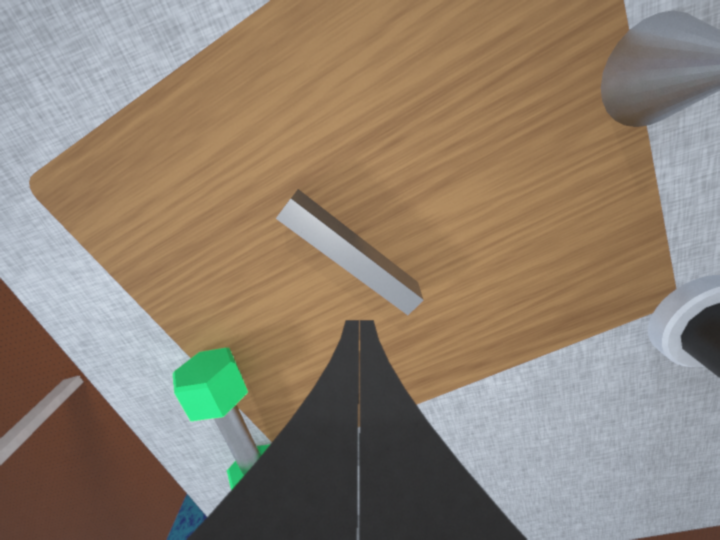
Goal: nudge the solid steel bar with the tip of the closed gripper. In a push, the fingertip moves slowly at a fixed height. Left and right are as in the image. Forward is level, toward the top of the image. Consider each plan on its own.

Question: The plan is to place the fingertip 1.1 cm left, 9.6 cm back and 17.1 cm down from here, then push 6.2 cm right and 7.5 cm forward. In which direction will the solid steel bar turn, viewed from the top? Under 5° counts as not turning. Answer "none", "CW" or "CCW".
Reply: CCW

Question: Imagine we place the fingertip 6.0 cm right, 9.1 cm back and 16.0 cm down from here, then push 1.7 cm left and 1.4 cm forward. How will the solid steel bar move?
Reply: It slides along with almost no turn.

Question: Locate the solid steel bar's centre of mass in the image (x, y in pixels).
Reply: [354, 253]

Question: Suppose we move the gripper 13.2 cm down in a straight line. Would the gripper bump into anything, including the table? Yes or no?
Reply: No

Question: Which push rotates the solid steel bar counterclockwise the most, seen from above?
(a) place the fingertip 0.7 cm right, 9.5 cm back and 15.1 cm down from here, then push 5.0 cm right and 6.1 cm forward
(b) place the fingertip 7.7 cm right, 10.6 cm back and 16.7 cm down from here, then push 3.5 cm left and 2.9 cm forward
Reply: (a)

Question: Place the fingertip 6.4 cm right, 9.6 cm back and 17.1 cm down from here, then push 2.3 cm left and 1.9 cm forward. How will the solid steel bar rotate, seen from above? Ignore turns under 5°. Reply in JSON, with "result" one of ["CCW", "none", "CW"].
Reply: {"result": "none"}

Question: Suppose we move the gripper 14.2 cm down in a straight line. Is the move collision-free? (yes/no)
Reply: yes
